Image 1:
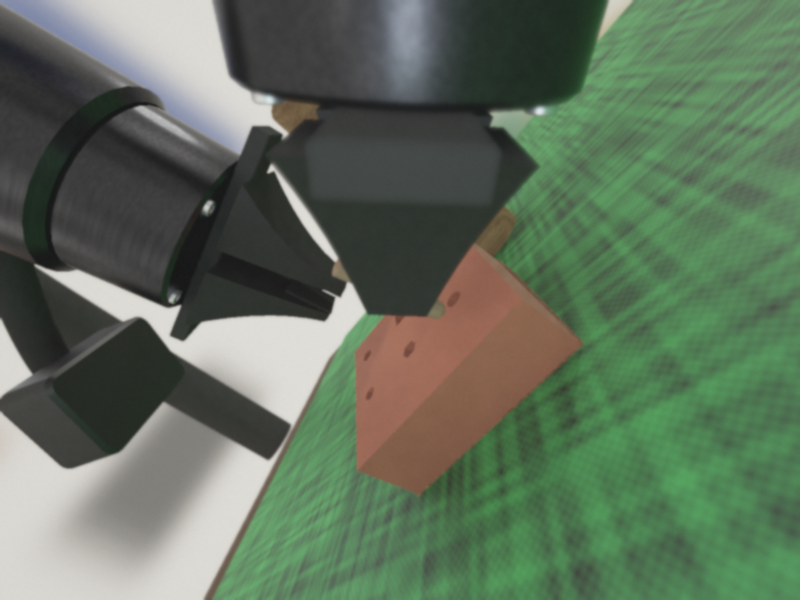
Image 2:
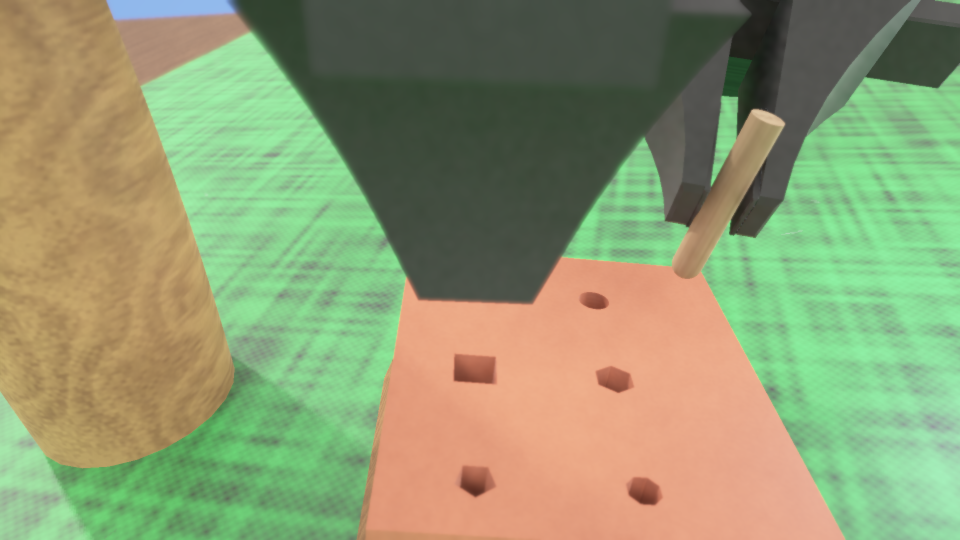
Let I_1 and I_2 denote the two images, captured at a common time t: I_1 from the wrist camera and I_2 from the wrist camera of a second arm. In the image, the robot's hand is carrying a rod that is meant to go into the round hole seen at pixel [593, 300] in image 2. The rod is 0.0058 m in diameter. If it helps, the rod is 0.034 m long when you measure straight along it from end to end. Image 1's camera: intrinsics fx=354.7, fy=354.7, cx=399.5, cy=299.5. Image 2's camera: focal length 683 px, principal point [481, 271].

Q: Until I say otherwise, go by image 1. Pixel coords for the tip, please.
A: [442, 312]
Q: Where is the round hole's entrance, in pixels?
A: [453, 299]
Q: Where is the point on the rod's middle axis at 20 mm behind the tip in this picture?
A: [386, 287]
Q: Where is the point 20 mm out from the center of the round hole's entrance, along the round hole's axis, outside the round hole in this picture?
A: [407, 267]
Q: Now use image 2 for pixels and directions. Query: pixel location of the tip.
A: [680, 275]
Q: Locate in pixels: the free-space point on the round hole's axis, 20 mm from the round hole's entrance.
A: [613, 213]
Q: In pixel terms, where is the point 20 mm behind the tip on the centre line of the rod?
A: [728, 190]
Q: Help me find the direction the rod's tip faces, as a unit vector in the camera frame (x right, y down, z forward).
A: [-0.26, 0.77, 0.58]
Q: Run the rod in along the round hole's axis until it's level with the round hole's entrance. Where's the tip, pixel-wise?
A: [670, 310]
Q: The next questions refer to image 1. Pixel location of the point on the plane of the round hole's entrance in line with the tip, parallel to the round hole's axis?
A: [463, 326]
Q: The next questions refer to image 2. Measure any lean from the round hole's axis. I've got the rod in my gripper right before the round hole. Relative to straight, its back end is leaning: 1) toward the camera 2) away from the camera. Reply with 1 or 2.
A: 1
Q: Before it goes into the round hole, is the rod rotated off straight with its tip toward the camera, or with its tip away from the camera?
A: It's rotated with its tip away from the camera.
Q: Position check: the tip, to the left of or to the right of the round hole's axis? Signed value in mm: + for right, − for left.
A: 15.2
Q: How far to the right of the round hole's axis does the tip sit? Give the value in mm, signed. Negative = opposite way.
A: 15.2
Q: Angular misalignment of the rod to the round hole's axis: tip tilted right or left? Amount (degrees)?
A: left, 10 deg
